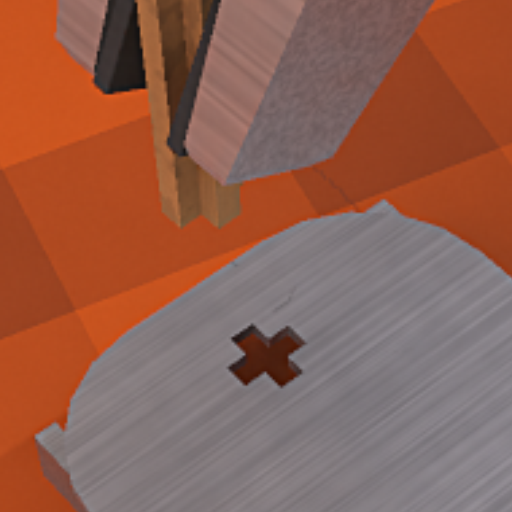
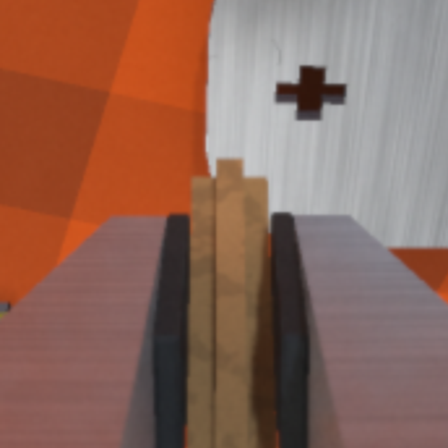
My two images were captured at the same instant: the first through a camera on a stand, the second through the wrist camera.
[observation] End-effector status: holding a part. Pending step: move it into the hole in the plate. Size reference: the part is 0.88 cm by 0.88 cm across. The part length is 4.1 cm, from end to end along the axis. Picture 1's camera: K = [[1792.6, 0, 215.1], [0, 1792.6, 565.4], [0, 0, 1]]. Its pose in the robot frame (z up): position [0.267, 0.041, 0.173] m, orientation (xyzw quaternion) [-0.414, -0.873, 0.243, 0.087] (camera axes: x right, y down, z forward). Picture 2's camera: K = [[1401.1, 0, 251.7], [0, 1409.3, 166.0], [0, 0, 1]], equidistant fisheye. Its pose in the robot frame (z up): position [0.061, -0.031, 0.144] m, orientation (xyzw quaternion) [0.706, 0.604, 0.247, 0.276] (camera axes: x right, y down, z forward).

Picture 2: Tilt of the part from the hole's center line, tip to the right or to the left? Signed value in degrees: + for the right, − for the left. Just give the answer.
0

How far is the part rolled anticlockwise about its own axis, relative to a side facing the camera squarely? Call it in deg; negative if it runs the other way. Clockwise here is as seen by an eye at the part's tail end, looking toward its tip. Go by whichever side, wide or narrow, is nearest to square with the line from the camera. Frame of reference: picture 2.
0
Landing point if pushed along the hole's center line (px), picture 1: (211, 299)

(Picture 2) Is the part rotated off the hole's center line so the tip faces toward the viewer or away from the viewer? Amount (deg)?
0 degrees
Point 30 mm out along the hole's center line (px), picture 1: (259, 172)
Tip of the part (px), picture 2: (229, 183)
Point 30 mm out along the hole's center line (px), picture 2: (323, 270)
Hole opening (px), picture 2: (310, 93)
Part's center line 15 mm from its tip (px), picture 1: (194, 100)
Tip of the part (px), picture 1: (203, 200)

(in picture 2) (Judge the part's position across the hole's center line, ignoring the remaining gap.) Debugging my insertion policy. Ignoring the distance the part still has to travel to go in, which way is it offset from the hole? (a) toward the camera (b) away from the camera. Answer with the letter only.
a
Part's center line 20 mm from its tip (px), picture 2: (230, 315)
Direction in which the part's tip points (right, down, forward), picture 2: [-0.02, -0.69, 0.72]

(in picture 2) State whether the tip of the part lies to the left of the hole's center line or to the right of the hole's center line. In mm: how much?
Left, 10.3 mm
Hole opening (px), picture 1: (266, 355)

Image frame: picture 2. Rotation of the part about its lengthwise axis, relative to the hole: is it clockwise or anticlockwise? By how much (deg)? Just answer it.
Anticlockwise, 2 degrees
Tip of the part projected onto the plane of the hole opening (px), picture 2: (229, 90)
